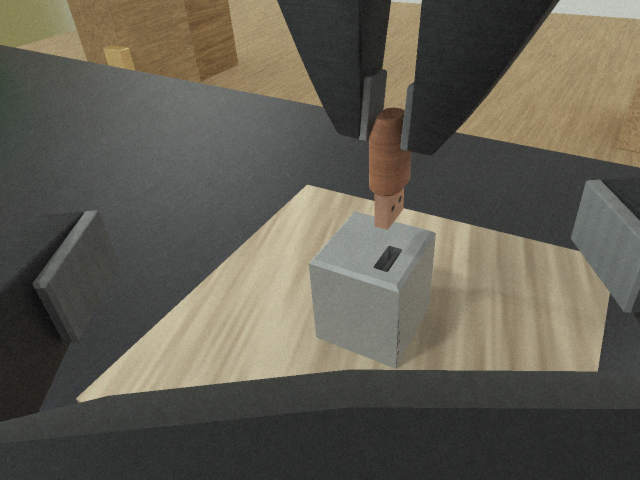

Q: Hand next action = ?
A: It's lined up and straight, so guide it straight in.
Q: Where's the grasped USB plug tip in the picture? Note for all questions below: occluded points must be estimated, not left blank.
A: (389, 217)
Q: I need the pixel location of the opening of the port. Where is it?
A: (388, 258)
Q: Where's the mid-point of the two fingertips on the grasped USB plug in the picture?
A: (390, 140)
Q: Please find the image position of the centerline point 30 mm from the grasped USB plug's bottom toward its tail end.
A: (391, 125)
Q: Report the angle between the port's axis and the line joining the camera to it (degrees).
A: 50.4°
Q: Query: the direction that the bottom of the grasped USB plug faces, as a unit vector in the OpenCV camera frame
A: [0.06, 0.80, 0.60]
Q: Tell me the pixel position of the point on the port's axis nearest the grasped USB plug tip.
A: (389, 217)
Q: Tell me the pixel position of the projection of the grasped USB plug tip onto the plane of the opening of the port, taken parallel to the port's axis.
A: (388, 258)
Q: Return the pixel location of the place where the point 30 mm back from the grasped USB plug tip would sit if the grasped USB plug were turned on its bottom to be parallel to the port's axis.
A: (391, 125)
